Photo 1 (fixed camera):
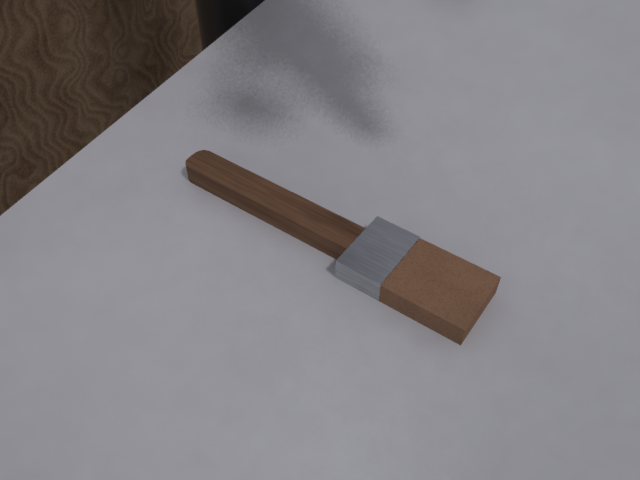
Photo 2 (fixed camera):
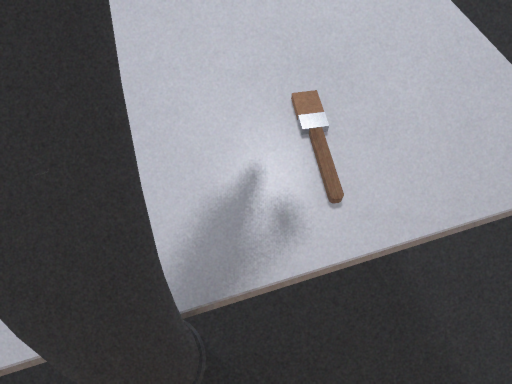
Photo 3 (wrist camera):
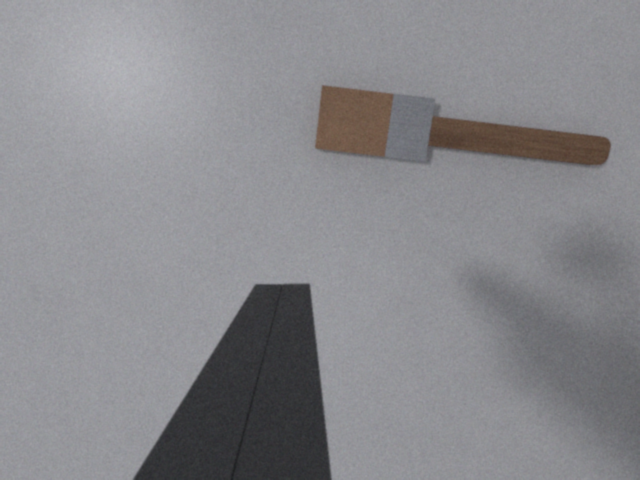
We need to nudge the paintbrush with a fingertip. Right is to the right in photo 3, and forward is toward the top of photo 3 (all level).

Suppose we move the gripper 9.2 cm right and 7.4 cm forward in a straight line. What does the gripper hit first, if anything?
Nothing
